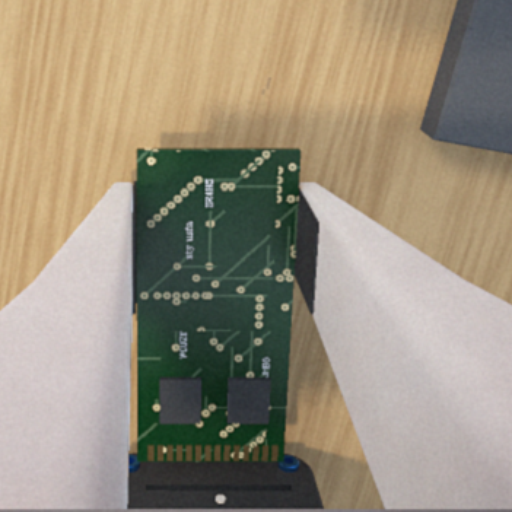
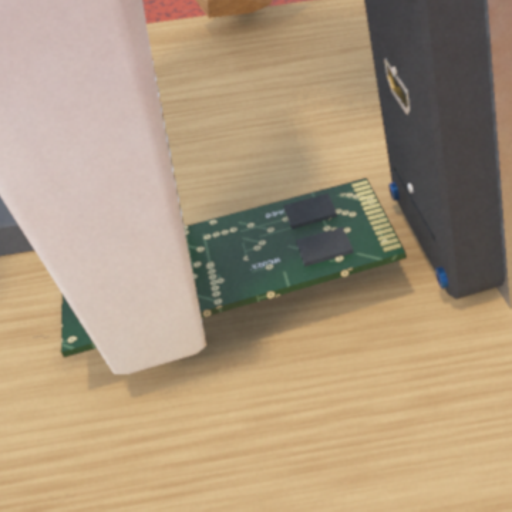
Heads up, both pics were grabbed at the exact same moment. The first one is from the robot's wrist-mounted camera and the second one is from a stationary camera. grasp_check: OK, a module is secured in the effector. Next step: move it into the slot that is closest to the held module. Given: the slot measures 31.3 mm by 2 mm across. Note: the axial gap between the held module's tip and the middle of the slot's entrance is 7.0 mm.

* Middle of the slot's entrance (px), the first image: (218, 487)
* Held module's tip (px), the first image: (210, 459)
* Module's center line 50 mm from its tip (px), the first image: (216, 239)
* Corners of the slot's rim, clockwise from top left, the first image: (145, 484), (291, 484), (292, 490), (145, 490)
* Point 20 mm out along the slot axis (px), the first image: (221, 405)
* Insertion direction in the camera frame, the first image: [0.00, 0.96, 0.27]
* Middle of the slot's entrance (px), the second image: (413, 202)
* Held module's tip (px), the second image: (385, 215)
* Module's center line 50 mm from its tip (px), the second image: (154, 279)
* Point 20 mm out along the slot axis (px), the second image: (326, 226)
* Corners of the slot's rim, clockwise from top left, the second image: (392, 164), (435, 237), (436, 245), (394, 171)
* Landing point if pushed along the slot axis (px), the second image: (416, 206)
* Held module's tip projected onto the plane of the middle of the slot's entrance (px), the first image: (209, 487)

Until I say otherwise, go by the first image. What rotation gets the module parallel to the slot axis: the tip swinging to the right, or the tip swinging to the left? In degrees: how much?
0 degrees

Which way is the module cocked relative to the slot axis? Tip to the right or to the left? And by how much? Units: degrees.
0 degrees
